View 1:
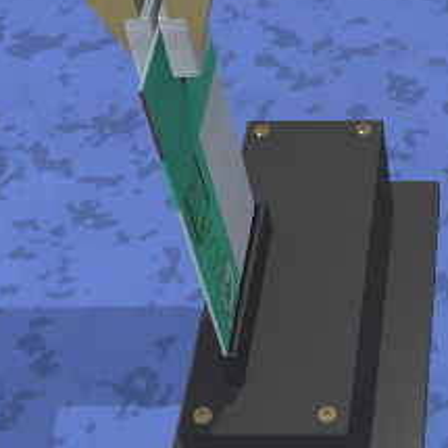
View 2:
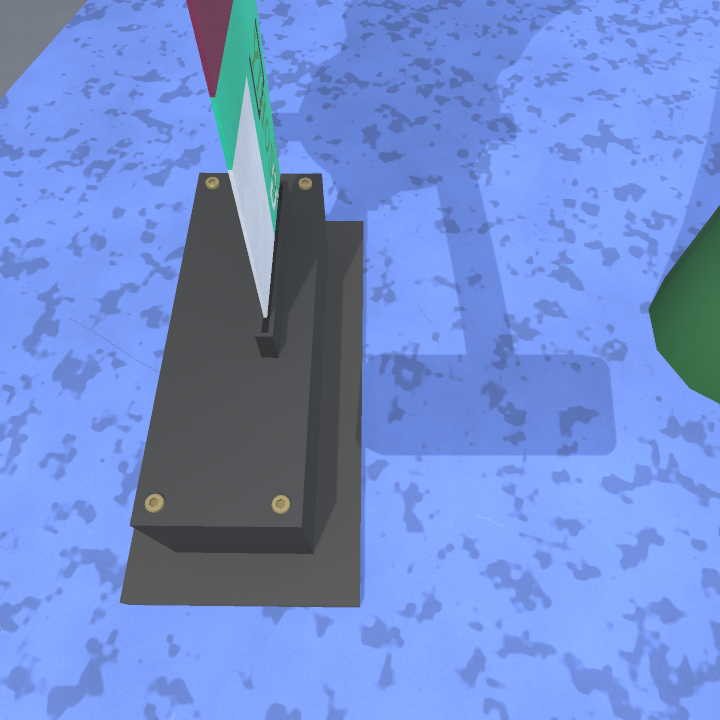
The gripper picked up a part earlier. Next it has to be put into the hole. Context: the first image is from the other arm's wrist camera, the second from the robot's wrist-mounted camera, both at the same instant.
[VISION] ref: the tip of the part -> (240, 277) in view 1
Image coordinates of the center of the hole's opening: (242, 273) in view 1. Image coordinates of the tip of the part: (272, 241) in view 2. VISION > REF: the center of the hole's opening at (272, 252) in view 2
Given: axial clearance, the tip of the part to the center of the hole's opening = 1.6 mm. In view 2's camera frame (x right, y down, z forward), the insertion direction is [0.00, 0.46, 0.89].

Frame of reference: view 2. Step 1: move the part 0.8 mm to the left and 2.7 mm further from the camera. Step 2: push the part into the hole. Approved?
No. That move goes the wrong way. Move the part 0.8 mm to the left and 2.7 mm nearer to the camera. Then guide it straight in.
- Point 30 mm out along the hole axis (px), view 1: (222, 192)
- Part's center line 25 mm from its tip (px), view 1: (221, 210)
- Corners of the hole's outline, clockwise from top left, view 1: (253, 205), (259, 204), (230, 349), (224, 349)
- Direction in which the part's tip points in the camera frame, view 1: [0.05, 0.65, 0.75]
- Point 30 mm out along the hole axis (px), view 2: (255, 174)
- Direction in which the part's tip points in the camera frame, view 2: [-0.02, 0.47, 0.88]
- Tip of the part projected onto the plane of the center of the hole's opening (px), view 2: (273, 244)
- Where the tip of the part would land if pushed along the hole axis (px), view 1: (241, 281)
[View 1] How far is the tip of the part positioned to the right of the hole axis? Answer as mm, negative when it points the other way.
-1.0
